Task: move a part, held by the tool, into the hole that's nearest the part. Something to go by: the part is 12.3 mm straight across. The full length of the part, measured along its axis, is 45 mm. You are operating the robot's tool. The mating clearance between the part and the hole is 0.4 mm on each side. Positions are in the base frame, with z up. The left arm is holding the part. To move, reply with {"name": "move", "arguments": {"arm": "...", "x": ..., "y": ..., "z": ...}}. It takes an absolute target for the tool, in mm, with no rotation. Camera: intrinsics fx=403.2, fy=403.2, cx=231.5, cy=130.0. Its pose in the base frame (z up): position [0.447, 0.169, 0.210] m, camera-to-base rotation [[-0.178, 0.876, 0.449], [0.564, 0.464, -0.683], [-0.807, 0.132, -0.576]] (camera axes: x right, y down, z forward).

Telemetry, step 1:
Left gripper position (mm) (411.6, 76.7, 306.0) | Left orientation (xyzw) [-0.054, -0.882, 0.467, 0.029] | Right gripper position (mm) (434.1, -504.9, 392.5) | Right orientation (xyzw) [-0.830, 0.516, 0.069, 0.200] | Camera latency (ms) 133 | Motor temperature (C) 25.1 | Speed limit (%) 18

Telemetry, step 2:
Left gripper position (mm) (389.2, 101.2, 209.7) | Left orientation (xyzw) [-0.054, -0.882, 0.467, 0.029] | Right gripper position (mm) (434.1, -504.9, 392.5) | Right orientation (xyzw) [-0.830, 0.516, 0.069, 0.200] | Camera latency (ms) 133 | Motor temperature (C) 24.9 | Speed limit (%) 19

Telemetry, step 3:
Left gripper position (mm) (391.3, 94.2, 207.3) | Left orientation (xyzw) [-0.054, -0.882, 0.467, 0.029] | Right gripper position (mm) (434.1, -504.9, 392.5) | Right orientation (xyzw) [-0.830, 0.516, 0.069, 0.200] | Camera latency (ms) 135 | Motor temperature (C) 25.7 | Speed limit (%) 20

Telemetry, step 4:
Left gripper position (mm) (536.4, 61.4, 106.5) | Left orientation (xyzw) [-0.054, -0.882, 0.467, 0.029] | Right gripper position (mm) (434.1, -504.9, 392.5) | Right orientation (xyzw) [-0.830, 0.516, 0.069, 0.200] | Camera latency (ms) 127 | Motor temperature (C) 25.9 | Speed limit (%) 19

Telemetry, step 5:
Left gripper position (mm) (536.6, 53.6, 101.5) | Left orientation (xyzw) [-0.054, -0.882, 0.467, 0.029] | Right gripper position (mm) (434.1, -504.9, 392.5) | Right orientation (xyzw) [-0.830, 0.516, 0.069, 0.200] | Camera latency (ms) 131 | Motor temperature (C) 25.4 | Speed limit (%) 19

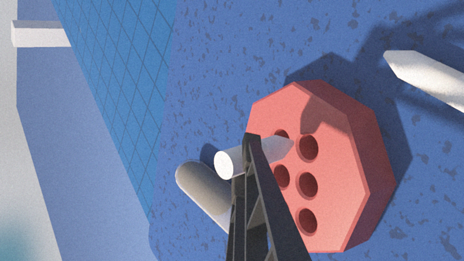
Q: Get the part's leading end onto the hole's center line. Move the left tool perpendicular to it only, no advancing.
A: {"name": "move", "arguments": {"arm": "left", "x": 537.2, "y": 59.1, "z": 101.5}}
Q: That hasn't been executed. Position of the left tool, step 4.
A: (536.4, 61.4, 106.5)
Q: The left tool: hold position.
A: {"name": "move", "arguments": {"arm": "left", "x": 536.6, "y": 53.6, "z": 101.5}}
